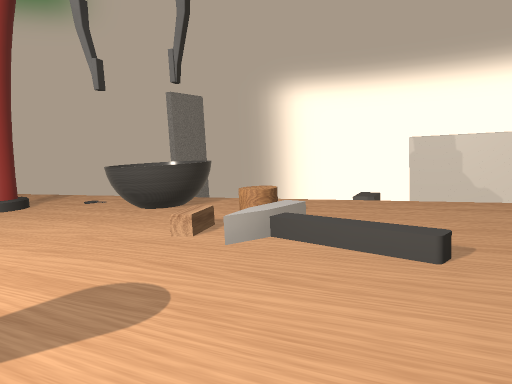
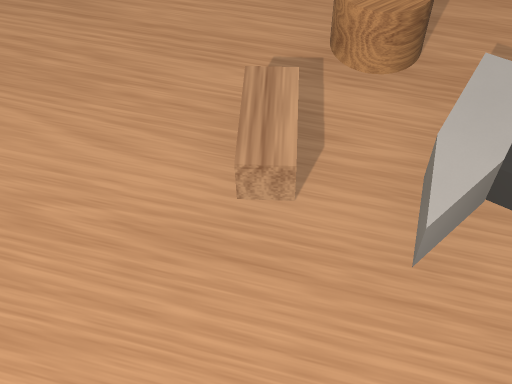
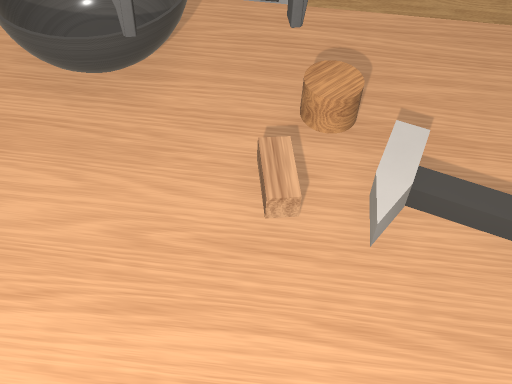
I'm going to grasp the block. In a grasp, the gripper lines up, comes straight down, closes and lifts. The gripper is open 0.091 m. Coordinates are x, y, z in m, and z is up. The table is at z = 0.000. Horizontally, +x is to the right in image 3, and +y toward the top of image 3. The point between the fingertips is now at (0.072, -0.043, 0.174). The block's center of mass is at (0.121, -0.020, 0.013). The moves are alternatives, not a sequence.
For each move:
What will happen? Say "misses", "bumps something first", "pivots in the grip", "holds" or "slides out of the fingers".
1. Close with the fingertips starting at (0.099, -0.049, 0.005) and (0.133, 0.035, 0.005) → slides out of the fingers
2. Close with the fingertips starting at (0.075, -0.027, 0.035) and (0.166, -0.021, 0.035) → misses
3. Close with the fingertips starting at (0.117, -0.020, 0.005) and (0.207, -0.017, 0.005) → bumps something first
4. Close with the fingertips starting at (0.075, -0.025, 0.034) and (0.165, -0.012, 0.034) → misses
